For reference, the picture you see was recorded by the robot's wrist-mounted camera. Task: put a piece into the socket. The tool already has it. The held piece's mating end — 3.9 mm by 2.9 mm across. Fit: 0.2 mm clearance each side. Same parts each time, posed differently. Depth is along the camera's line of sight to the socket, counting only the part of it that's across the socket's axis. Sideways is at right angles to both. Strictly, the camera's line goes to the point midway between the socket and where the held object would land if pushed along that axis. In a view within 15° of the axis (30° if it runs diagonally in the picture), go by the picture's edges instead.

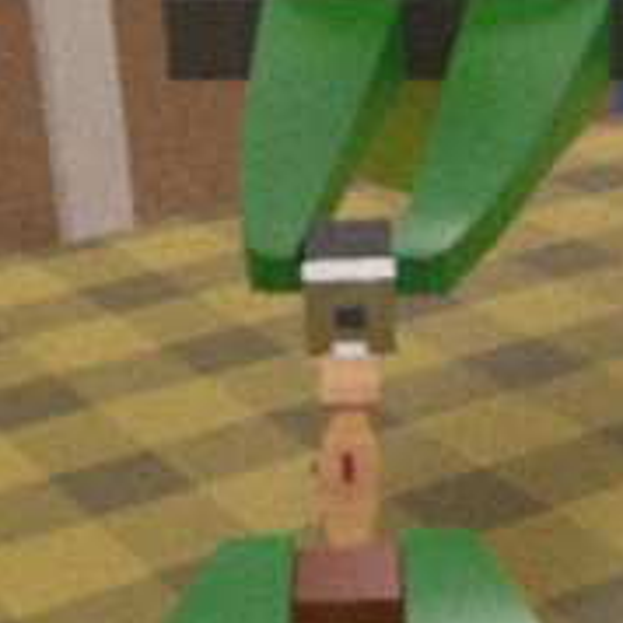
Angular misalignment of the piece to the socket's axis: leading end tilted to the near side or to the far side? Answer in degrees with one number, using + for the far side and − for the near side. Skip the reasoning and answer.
0

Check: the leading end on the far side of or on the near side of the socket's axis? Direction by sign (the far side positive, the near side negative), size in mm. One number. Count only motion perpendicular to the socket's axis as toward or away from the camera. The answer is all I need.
0

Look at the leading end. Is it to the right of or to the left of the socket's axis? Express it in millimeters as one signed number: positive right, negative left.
0

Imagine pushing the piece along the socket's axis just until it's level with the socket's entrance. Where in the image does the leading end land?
[350, 317]

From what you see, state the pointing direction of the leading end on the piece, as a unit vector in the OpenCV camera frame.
[0.00, -0.49, 0.87]

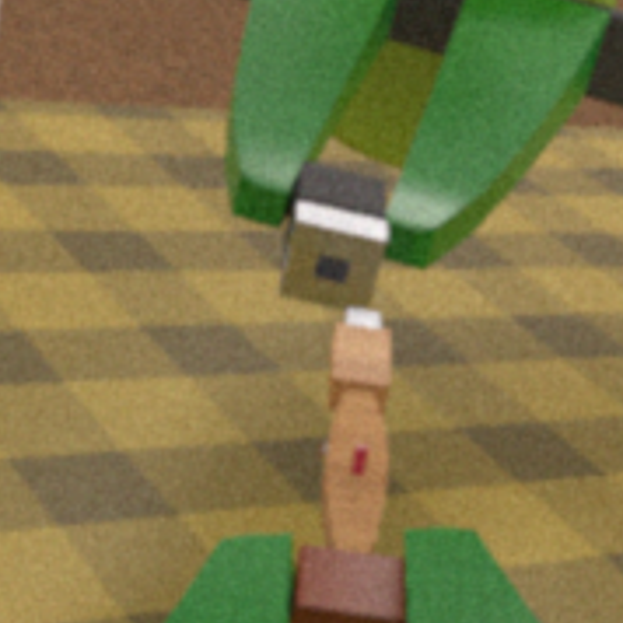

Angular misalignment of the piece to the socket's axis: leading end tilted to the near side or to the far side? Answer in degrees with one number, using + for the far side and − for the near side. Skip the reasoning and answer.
-4

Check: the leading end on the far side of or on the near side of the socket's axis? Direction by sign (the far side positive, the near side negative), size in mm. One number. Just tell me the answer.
2

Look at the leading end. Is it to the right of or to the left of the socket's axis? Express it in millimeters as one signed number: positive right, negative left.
4

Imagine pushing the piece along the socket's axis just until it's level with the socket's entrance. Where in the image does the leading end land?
[362, 280]

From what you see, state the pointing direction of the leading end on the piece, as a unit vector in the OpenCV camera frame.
[0.02, -0.57, 0.82]

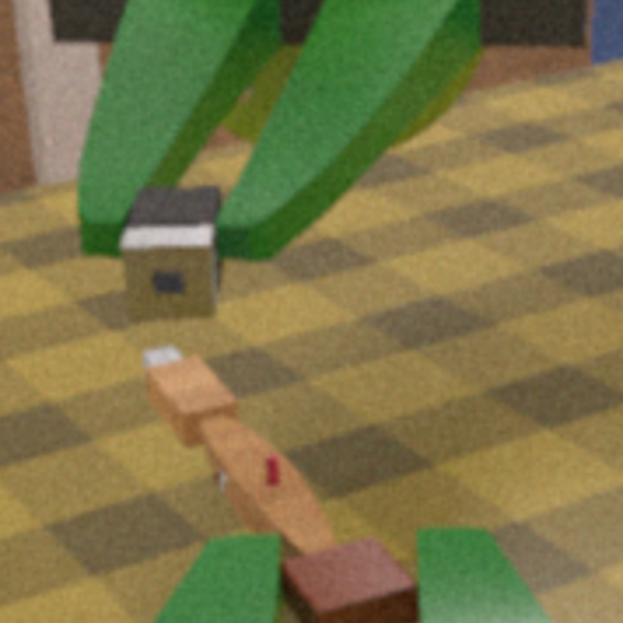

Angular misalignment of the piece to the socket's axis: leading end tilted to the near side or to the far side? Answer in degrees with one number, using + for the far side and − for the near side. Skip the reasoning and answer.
6

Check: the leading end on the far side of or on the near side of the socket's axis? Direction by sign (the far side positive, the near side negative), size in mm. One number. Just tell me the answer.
-1

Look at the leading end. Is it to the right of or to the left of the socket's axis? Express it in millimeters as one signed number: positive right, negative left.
1

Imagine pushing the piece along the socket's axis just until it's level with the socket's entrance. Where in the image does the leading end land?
[176, 274]

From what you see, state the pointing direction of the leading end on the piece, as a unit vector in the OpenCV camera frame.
[-0.41, -0.47, 0.78]

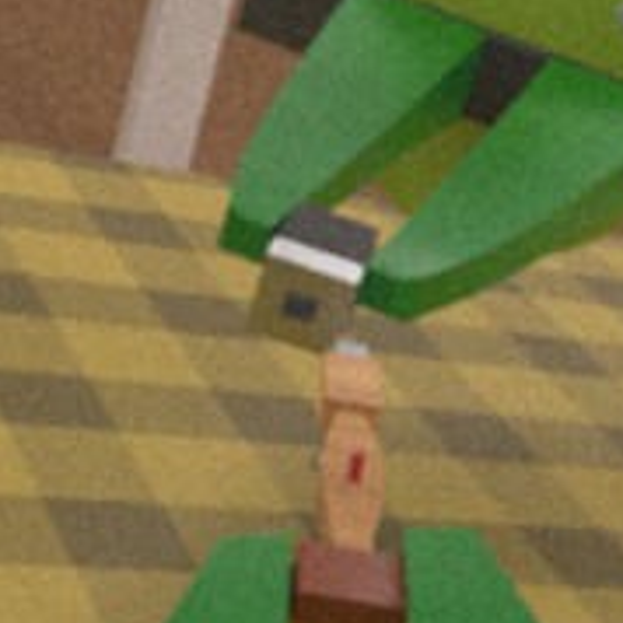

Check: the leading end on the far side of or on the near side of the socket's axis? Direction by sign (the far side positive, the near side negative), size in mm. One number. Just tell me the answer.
2

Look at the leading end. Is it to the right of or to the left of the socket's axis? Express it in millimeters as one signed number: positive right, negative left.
8

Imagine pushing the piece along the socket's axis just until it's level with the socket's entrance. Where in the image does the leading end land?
[352, 346]

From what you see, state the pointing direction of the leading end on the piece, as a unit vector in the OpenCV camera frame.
[0.00, -0.49, 0.87]

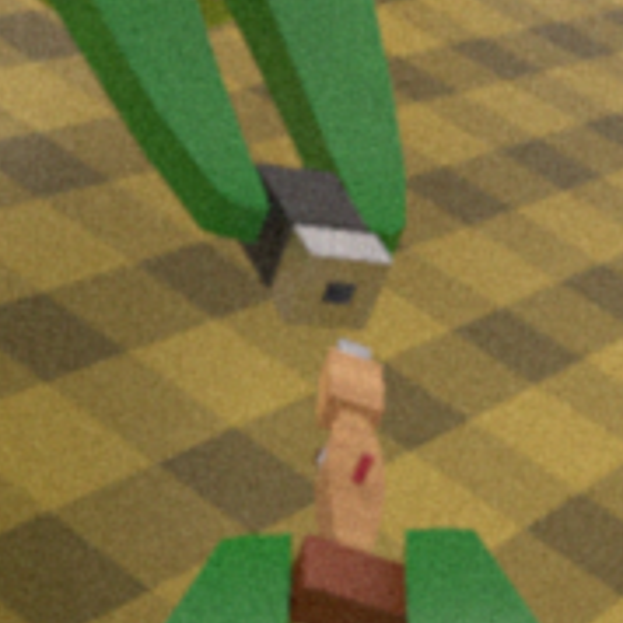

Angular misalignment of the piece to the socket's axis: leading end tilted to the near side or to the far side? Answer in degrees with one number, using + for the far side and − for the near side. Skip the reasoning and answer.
23

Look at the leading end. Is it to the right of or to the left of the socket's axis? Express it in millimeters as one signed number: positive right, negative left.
-3

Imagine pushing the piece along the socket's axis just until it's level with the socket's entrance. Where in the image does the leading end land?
[318, 299]

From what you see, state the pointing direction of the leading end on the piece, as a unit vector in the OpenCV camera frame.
[0.00, -0.49, 0.87]

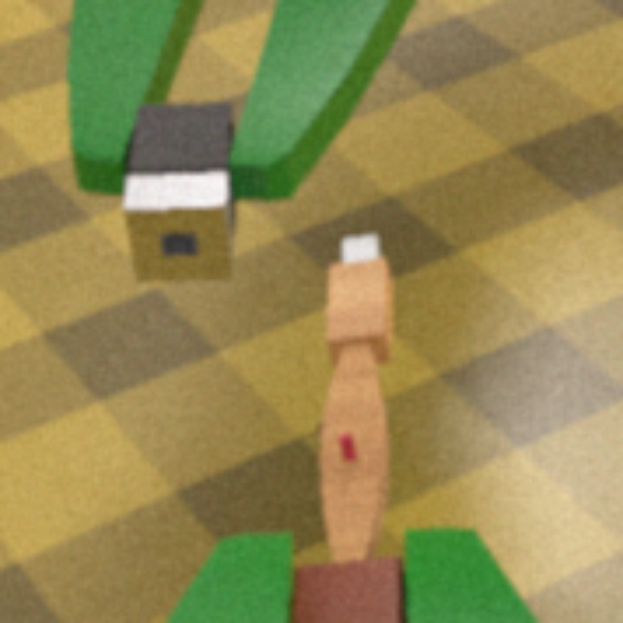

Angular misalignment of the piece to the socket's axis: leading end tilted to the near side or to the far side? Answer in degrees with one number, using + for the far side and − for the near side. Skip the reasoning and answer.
-2

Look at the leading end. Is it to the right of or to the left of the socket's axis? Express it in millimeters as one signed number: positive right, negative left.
22

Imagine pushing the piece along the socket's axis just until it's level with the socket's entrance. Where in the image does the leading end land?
[362, 245]

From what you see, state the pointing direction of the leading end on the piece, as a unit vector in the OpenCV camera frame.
[0.02, -0.73, 0.68]

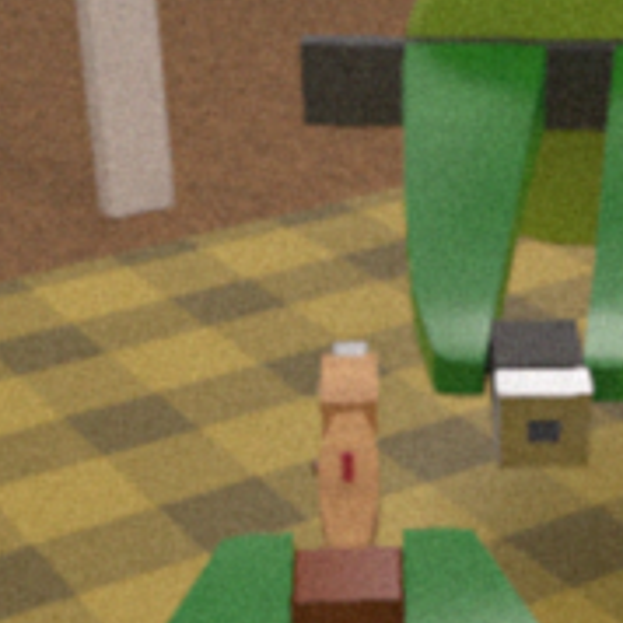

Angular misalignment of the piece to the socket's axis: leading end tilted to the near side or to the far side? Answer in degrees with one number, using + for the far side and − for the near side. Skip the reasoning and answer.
2

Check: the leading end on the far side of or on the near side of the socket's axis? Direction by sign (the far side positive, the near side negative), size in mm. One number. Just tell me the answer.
-14

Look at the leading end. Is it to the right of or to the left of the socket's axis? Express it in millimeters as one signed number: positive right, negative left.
-24

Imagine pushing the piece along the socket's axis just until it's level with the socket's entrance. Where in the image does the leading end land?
[350, 345]

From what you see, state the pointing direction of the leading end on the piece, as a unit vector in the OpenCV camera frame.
[0.00, -0.49, 0.87]

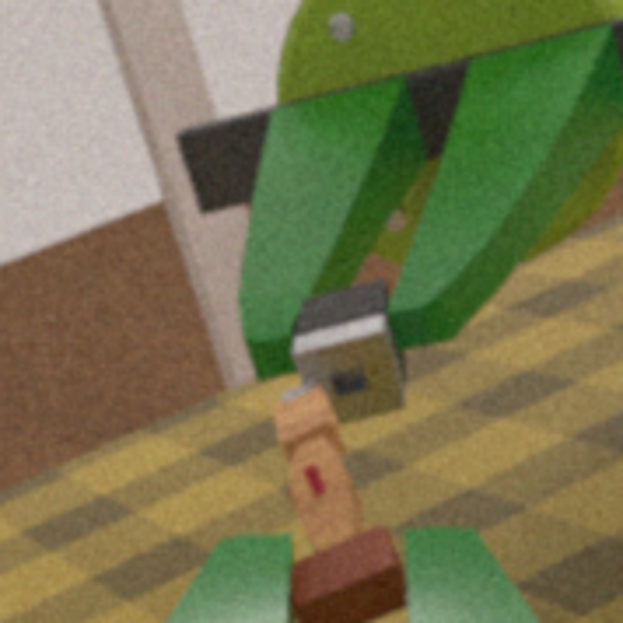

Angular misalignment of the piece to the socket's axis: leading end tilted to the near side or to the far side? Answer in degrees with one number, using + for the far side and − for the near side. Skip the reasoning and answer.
3

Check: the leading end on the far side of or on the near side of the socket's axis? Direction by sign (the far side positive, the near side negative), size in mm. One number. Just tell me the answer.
3

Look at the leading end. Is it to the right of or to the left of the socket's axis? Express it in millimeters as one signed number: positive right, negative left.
-6

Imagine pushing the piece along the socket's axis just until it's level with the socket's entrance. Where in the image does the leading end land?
[300, 396]

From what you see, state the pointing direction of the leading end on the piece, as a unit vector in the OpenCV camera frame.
[-0.11, -0.38, 0.92]
